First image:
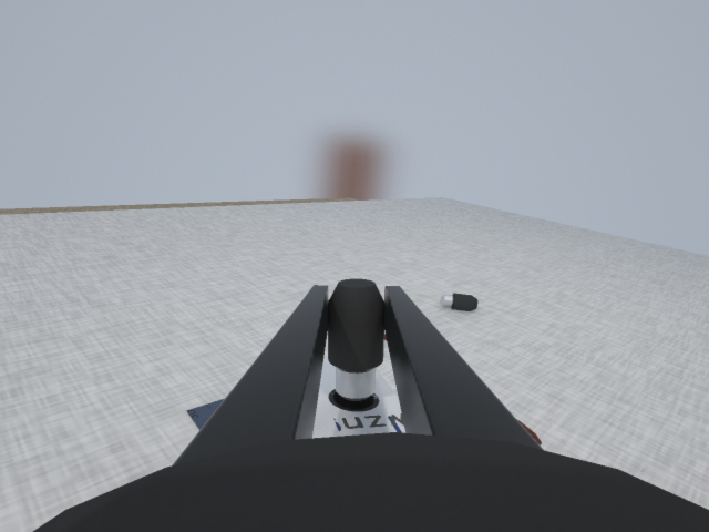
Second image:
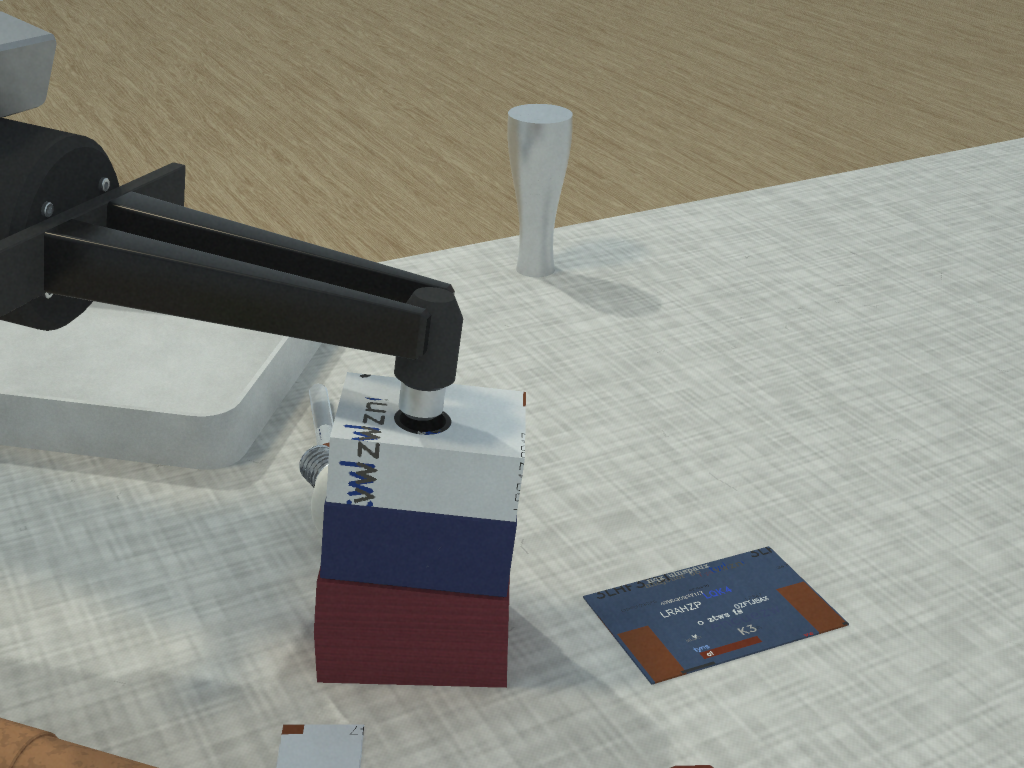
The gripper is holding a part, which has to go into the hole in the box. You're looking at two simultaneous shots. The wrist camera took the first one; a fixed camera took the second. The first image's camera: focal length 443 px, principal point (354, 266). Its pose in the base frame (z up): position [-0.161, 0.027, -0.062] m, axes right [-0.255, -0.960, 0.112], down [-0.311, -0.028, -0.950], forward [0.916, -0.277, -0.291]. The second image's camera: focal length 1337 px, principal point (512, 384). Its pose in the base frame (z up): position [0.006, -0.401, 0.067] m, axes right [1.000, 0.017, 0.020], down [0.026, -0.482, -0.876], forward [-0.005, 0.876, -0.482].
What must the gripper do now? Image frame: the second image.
Tilt the part's rear end 4° towards the camera, pivoting on its tip. Move the part 1.1 mm right. Then slide it straight in.
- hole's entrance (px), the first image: (353, 398)
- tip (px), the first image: (355, 394)
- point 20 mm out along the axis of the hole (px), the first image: (358, 348)
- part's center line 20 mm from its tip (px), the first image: (356, 343)
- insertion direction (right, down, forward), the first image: [-0.09, 0.98, 0.20]
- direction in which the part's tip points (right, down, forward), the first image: [-0.01, 0.98, 0.20]
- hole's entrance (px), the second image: (422, 419)
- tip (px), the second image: (419, 413)
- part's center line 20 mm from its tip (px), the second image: (426, 358)
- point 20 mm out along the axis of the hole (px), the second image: (428, 366)
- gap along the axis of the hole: 2.3 mm
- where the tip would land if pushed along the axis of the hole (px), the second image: (419, 419)
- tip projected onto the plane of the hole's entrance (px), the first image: (354, 399)
